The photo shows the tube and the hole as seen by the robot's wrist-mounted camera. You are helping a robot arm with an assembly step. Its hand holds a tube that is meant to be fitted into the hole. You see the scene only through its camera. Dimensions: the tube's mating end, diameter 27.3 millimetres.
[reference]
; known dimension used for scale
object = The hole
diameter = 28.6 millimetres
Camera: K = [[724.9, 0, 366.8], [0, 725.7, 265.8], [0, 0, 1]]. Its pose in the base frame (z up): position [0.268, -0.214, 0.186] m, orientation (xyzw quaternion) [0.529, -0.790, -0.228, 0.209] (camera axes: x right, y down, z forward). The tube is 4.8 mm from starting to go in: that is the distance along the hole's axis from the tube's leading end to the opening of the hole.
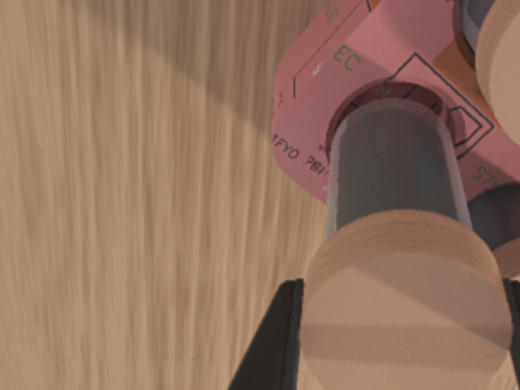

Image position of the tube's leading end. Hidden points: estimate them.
[391, 153]
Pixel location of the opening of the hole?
[396, 144]
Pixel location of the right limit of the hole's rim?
[456, 127]
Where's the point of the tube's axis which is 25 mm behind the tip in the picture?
[396, 212]
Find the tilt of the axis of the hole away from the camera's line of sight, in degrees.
27
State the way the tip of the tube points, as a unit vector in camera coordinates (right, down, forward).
[-0.01, -0.59, 0.81]
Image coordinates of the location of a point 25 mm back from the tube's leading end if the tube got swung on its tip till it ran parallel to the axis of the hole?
[406, 212]
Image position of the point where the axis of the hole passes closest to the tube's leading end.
[398, 154]
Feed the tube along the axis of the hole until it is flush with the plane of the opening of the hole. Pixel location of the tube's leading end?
[389, 144]
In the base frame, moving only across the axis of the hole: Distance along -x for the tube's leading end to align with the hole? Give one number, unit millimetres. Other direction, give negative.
1
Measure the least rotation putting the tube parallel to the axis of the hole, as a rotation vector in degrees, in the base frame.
[4, -2, 0]
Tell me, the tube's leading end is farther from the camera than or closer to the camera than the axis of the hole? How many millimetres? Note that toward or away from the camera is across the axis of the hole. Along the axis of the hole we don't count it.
1 mm closer
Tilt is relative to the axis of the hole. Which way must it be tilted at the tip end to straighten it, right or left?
left
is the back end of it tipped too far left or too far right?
left
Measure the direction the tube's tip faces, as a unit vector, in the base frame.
[-0.03, -0.08, -1.00]
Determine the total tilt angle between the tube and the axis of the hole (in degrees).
5
